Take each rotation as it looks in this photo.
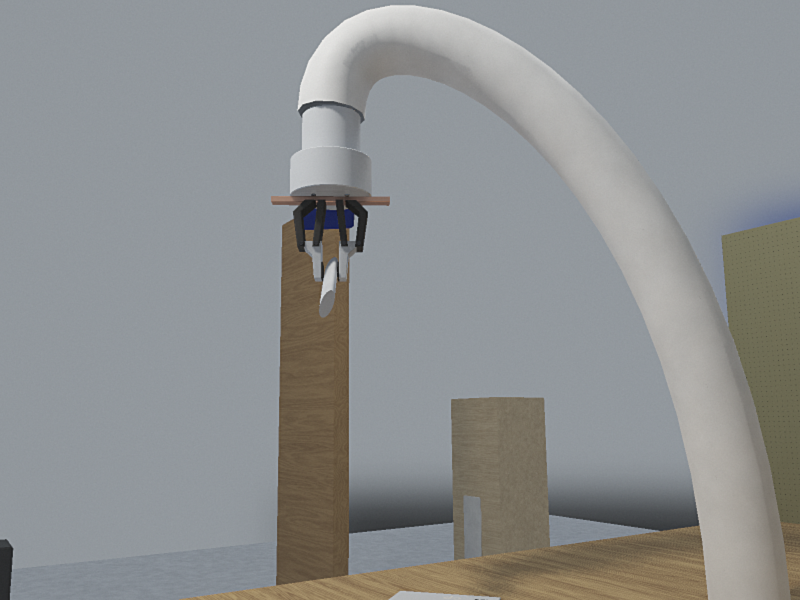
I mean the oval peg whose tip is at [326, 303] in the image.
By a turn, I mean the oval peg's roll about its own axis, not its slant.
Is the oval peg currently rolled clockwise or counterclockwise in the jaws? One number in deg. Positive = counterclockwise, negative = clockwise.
-20
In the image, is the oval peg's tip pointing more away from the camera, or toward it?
Toward
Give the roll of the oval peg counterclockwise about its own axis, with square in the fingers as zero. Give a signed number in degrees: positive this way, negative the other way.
-20
